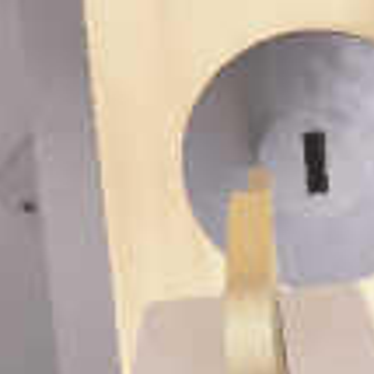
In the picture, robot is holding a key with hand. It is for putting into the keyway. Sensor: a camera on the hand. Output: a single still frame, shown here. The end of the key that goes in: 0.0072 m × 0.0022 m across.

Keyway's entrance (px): (315, 162)
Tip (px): (261, 186)
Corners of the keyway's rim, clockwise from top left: (302, 132), (324, 130), (329, 193), (307, 195)
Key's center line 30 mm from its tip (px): (260, 367)
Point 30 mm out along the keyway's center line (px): (358, 325)
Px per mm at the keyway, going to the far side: 8.5
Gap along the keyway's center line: 5 mm
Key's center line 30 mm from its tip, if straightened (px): (286, 367)
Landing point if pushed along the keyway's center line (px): (259, 167)

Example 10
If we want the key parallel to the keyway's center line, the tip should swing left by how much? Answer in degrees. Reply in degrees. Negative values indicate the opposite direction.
3.8

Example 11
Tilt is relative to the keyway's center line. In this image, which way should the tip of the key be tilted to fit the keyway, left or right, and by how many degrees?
Left, 3.8 degrees
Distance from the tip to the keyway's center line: 6 mm
